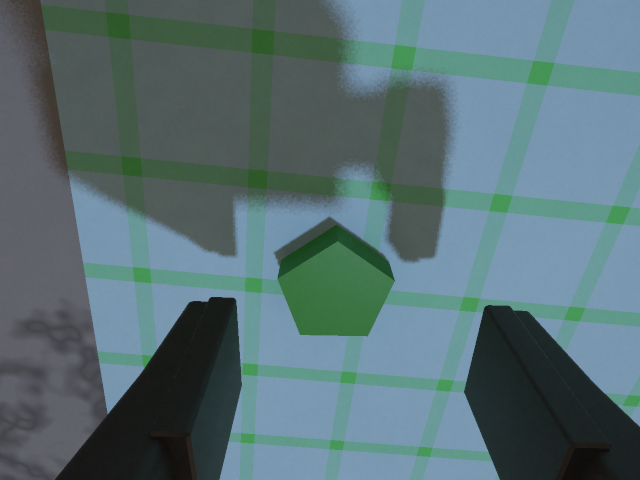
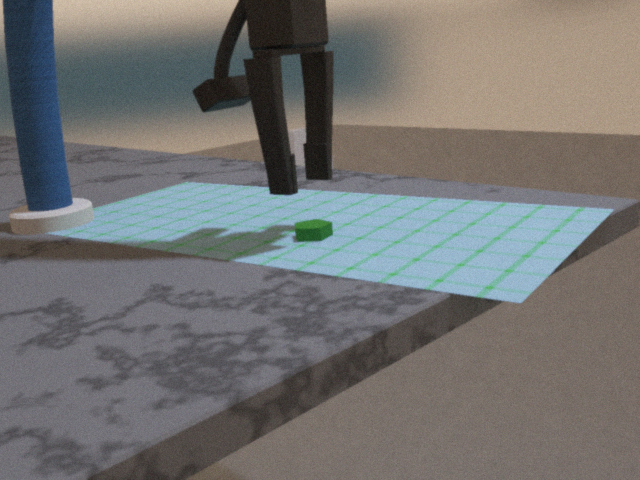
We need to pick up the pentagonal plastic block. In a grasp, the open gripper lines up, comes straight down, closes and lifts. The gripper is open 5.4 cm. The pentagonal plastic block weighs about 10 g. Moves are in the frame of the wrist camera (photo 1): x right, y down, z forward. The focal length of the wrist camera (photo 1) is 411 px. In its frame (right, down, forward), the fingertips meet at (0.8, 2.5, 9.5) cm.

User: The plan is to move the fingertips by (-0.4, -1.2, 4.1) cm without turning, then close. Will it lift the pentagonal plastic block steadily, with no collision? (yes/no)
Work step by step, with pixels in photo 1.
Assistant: Open fingertips: (253, 275) and (415, 280)
Their height above the table: 0.5 cm
Way in: clear.
The fingers overlap it by 0.7 cm from their tips.
Width at the pads: 3.6 cm
Once gripped, the pads press on it head-on.
Weight: about 10 g
Center of mass: (334, 285), 0.3 cm horizontally from the middle of where it's gripped
The pads can hold that.
Answer: yes
